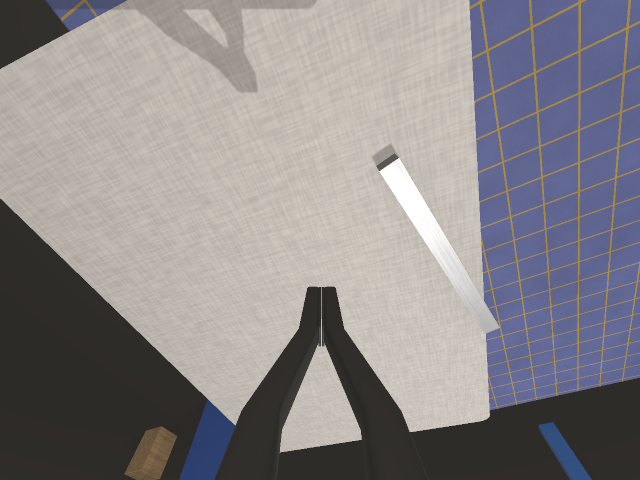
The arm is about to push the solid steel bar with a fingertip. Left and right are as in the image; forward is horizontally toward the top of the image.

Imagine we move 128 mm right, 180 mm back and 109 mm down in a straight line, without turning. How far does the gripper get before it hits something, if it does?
All the way
